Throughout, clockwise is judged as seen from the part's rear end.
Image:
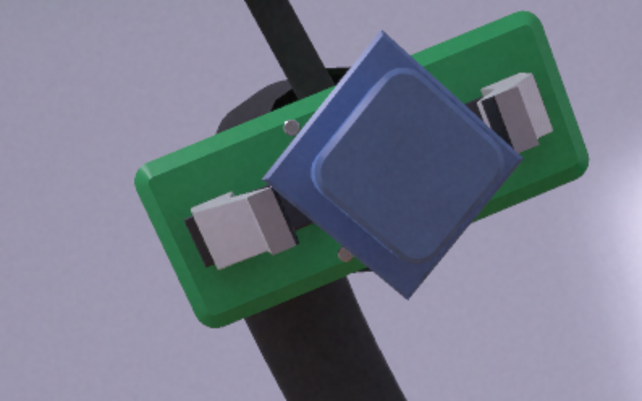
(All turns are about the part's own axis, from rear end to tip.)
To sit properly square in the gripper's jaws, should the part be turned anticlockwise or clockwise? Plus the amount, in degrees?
anticlockwise, 28°
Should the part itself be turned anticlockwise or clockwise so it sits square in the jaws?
anticlockwise
